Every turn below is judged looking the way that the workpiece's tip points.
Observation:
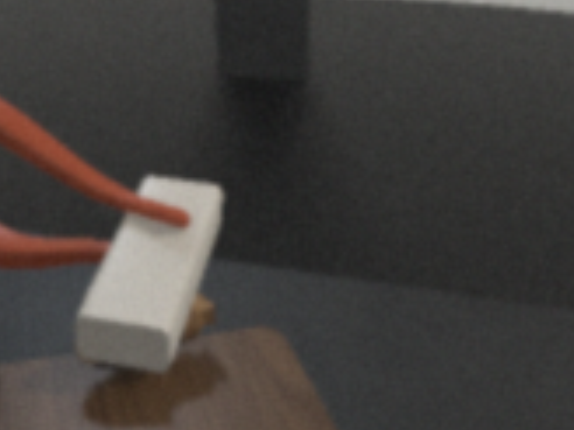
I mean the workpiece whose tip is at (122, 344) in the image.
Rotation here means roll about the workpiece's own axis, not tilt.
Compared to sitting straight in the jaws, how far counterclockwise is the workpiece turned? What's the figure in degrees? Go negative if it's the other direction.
+5
